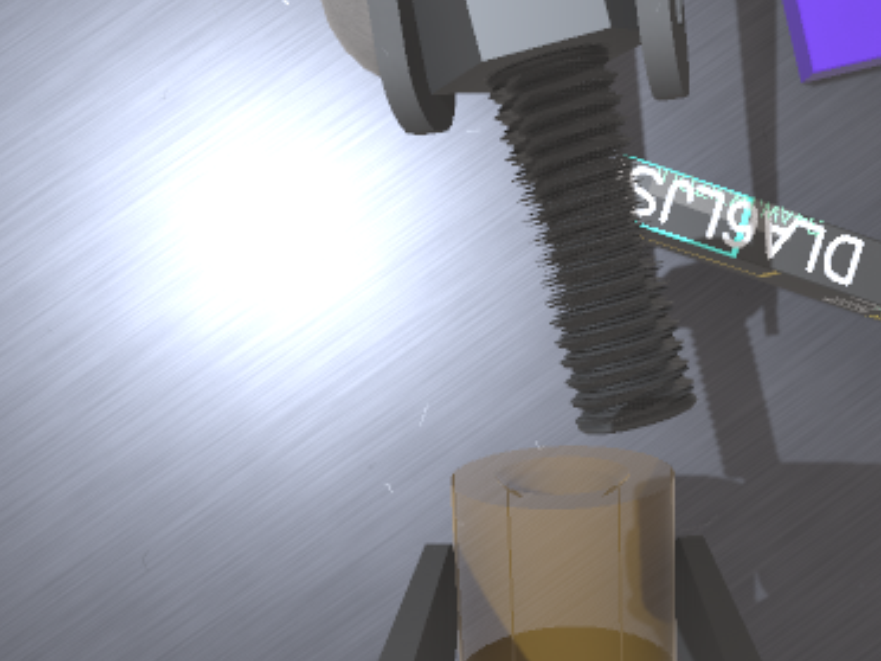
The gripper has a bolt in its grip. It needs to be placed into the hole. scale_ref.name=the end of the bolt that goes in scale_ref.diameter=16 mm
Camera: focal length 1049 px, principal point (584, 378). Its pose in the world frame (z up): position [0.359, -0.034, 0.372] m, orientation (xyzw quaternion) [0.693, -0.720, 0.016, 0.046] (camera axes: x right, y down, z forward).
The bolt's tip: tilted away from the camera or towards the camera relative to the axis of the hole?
towards
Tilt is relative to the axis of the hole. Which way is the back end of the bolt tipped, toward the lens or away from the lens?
Away from the lens
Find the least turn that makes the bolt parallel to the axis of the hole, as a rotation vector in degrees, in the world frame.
[2, -4, -13]
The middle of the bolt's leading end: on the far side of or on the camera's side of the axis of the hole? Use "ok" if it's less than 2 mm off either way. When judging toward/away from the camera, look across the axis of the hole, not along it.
camera's side
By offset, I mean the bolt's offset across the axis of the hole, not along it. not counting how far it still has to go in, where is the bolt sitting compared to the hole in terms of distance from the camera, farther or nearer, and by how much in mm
nearer, 22.8 mm
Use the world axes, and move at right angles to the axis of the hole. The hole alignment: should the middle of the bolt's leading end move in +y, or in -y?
+y
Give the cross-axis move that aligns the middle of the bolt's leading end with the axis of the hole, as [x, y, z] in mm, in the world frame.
[3.5, 8.1, -23.5]
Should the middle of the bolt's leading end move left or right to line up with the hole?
left
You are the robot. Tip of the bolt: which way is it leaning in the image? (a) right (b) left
a
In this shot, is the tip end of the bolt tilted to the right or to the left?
It's tilted to the right.
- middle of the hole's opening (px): (562, 474)
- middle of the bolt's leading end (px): (638, 416)
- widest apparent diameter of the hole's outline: 113 px
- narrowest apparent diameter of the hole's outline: 32 px
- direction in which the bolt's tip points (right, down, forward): [0.25, 0.96, 0.13]
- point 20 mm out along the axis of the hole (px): (559, 342)
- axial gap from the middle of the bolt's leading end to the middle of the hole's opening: 13.9 mm
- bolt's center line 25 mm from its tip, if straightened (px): (635, 215)
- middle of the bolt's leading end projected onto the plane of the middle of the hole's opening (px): (639, 522)
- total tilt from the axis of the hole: 14 degrees
